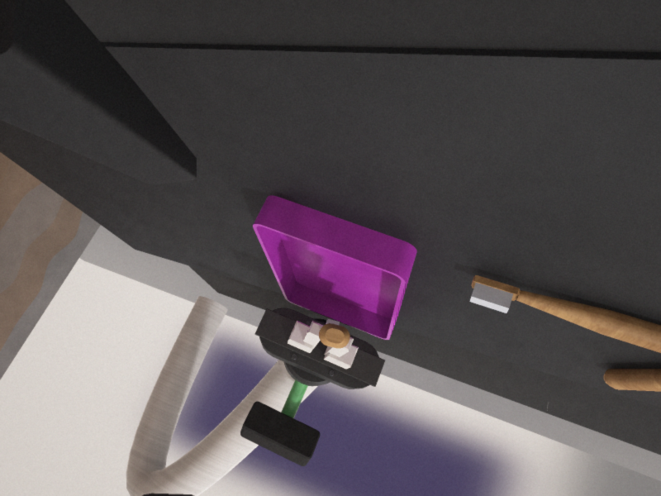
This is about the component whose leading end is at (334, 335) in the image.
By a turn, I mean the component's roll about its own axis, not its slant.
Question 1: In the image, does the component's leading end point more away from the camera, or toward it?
Toward
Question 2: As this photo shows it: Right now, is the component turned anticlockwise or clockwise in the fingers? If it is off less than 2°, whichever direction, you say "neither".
Anticlockwise
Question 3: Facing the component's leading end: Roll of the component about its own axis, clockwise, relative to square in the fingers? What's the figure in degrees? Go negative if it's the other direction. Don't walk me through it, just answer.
-9.0
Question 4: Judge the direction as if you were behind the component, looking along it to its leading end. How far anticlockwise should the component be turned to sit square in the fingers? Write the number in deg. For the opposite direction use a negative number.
+9.0
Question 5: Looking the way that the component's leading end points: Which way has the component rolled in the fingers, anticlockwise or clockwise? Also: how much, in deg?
Clockwise, 9.0°
